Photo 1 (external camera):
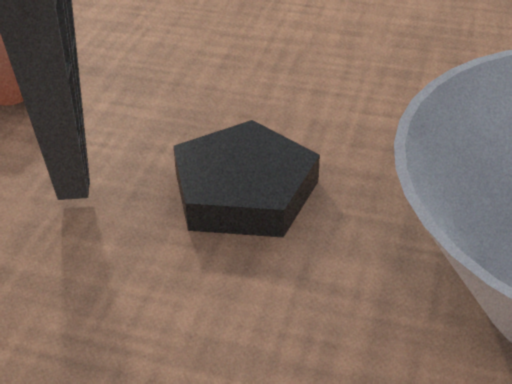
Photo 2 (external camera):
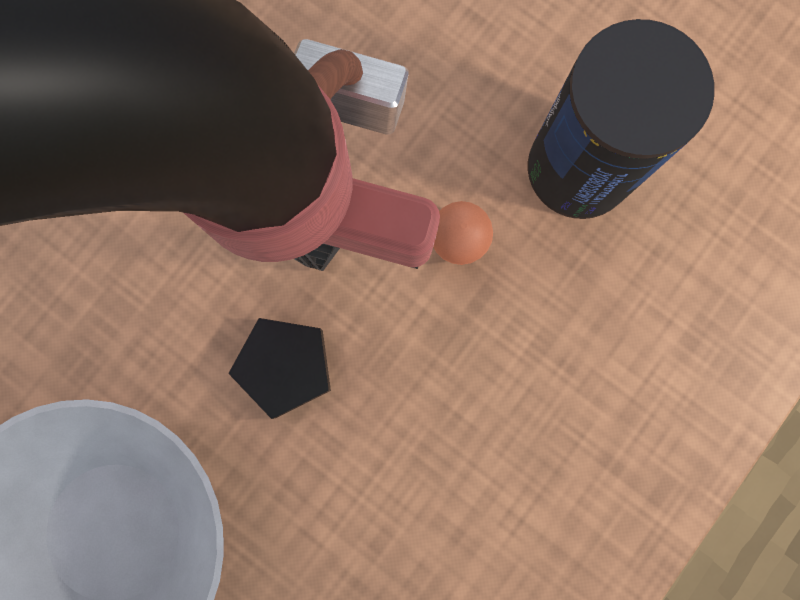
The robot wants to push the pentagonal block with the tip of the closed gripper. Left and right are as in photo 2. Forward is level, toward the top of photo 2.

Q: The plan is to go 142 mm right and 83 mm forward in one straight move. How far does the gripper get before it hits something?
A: About 118 mm
